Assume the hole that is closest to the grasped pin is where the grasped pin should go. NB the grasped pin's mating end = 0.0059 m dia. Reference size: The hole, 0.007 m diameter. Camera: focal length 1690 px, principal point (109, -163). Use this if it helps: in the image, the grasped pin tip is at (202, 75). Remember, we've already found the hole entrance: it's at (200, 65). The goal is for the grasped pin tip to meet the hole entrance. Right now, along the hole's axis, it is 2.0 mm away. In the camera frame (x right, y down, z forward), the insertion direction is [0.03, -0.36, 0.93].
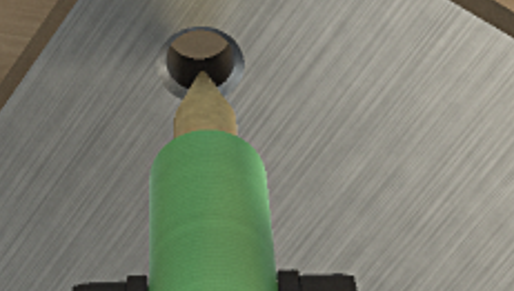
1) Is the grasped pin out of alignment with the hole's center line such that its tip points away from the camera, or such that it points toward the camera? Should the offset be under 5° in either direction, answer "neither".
neither
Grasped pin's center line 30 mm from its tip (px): (211, 253)
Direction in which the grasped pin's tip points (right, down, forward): [0.03, -0.36, 0.93]
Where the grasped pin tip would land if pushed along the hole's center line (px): (202, 65)
